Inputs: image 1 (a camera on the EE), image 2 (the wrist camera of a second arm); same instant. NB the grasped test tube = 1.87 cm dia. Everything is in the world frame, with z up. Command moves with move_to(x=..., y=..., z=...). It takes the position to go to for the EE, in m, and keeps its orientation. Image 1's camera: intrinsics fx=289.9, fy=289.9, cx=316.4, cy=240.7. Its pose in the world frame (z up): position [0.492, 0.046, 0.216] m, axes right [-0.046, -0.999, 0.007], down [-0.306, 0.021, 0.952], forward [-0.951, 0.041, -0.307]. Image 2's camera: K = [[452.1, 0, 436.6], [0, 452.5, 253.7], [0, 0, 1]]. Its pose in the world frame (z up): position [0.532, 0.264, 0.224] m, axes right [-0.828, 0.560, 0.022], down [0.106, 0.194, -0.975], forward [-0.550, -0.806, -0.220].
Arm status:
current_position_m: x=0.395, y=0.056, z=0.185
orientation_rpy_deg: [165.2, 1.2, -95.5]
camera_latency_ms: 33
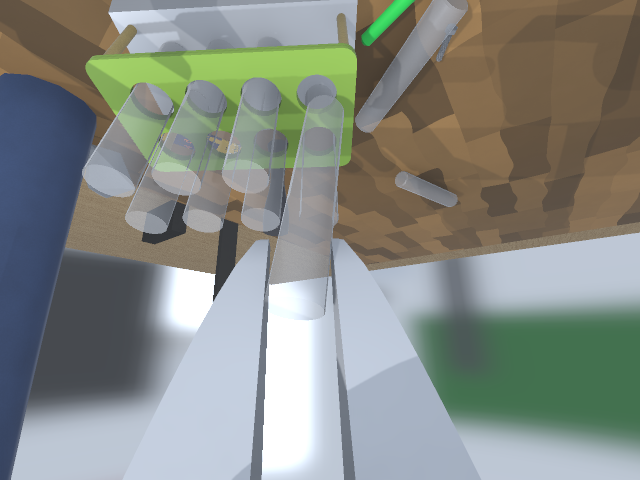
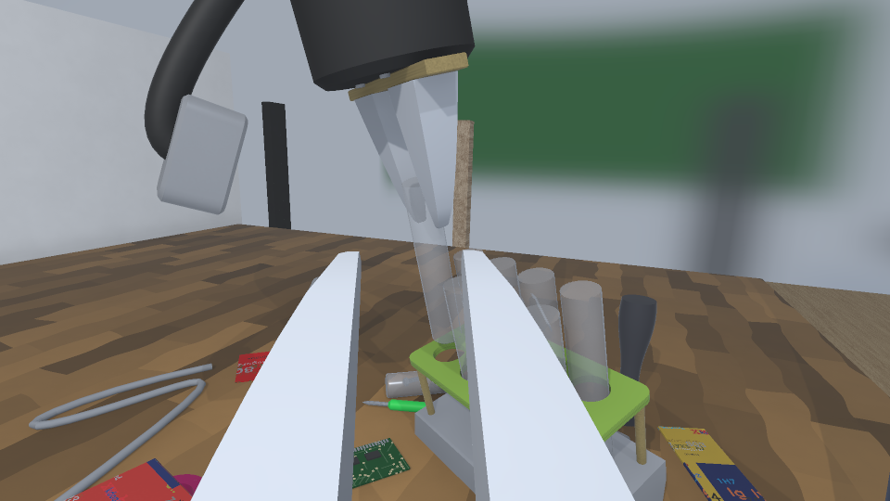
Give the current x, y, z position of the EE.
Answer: x=0.395, y=0.056, z=0.185
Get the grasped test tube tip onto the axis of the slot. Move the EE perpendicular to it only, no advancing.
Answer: move_to(x=0.399, y=0.060, z=0.184)
